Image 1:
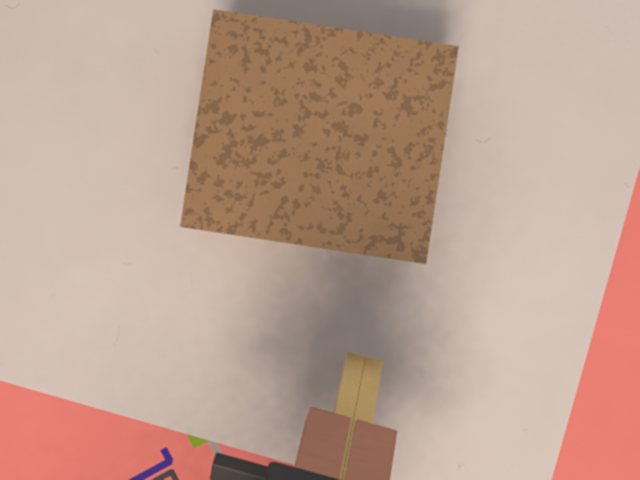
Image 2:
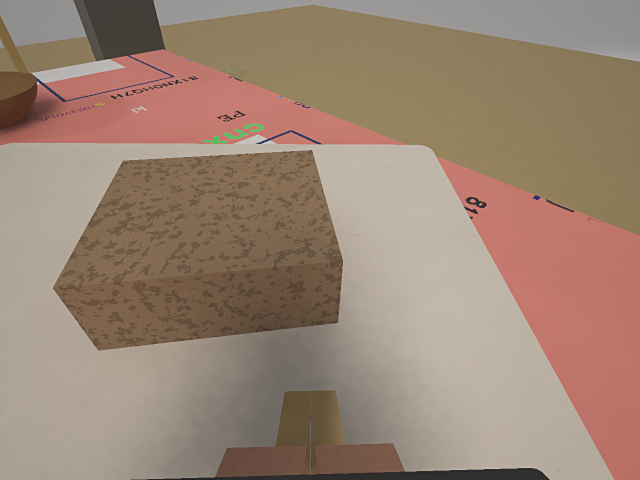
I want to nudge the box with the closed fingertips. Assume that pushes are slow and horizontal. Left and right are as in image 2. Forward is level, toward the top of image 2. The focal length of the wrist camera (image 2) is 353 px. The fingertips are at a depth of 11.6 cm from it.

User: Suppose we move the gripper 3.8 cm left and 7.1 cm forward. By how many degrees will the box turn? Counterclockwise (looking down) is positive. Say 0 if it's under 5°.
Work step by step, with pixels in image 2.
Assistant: The push goes from (310, 405) to (234, 255).
In image 2, it goes mostly up.
The center of mass is at (221, 235). Projected to the push's height, it's at (220, 228).
The push's line passes through the center of mass.
Pushing up, through the center of mass, slides it with almost no turn.
Answer: 0
